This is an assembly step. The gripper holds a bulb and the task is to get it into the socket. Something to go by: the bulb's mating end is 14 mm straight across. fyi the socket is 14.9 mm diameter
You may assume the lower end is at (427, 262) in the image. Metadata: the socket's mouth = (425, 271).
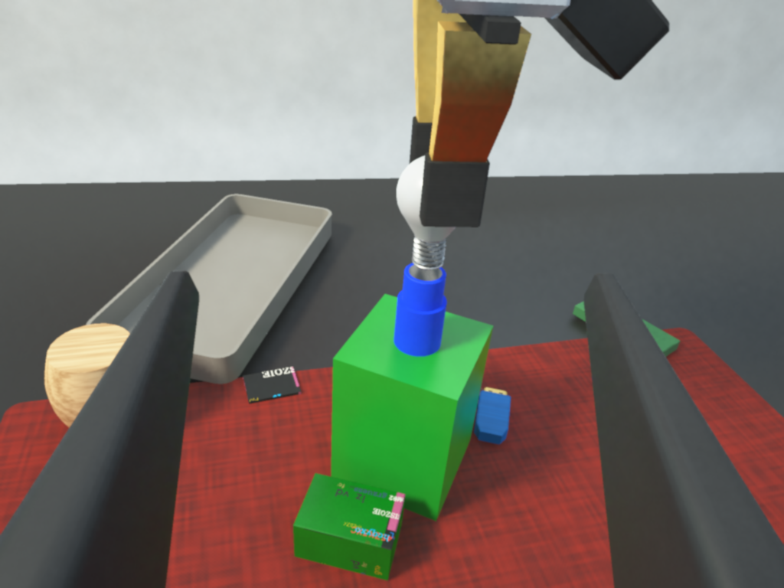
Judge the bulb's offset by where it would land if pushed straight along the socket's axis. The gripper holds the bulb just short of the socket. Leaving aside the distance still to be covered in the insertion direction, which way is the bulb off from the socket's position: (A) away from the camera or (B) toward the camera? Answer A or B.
B
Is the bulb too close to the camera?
Yes.
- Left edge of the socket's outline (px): (408, 270)
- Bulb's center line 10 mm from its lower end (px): (429, 242)
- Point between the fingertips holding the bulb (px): (441, 198)
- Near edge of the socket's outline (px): (424, 280)
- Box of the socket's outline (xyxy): [408, 263, 442, 281]
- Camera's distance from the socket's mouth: 26.6 cm
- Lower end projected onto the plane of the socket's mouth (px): (426, 275)
